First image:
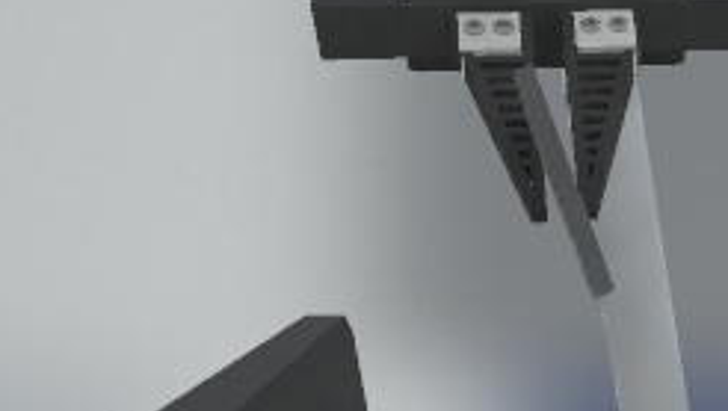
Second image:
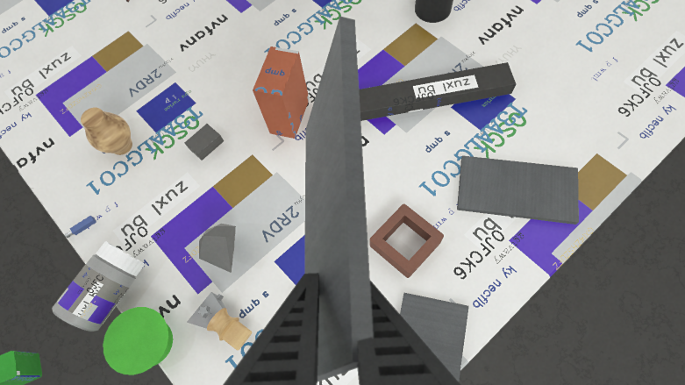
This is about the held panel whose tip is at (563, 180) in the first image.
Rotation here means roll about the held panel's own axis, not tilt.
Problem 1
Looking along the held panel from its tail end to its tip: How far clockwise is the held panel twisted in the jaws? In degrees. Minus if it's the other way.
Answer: +16

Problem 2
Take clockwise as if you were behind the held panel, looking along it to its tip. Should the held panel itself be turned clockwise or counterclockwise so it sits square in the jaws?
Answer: Counterclockwise

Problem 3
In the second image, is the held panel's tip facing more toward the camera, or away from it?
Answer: Away

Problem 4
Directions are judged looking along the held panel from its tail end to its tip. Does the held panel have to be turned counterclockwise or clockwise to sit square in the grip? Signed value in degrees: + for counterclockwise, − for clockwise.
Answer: +16

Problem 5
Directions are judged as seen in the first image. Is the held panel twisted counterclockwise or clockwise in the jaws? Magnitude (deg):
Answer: 16° counterclockwise
